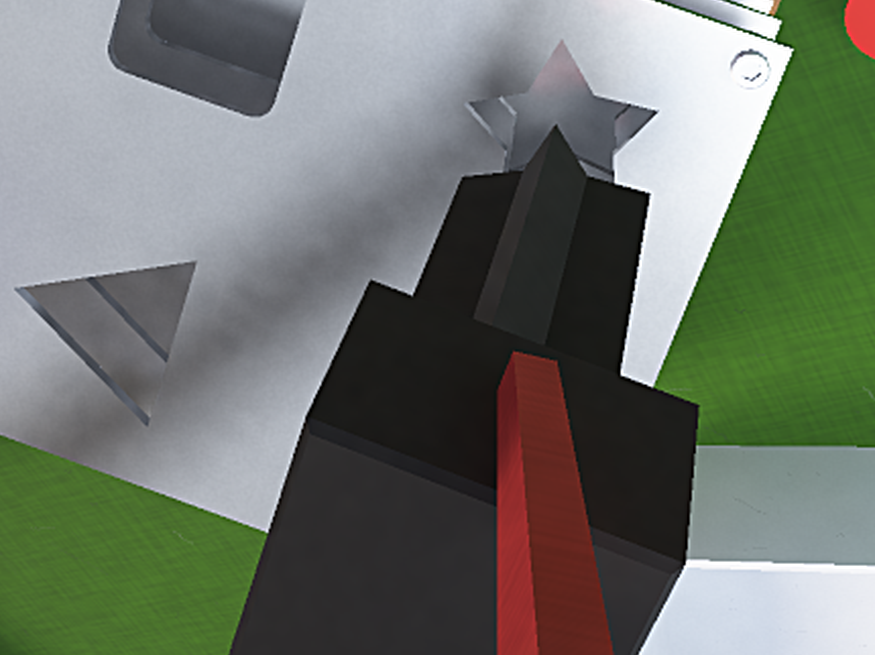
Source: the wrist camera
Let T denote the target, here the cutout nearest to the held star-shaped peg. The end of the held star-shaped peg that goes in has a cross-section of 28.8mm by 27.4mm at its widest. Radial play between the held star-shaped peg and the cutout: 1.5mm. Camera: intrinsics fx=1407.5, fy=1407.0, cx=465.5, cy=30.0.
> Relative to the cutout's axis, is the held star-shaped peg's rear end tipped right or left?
left

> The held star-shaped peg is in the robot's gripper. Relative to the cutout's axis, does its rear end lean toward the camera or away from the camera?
away

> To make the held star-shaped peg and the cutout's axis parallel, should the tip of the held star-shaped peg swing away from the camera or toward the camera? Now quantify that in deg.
10° away

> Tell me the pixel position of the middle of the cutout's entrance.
[559, 137]

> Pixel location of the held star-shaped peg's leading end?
[555, 209]

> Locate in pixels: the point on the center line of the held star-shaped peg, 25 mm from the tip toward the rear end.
[529, 302]

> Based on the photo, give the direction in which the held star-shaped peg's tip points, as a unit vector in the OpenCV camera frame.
[0.20, -0.40, 0.89]

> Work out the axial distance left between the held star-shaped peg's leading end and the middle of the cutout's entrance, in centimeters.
3.3

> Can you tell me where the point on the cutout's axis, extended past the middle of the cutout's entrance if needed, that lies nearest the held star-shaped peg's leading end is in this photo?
[547, 206]

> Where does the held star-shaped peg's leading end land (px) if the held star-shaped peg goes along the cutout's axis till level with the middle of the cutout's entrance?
[566, 139]

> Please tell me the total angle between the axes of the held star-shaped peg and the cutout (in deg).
11
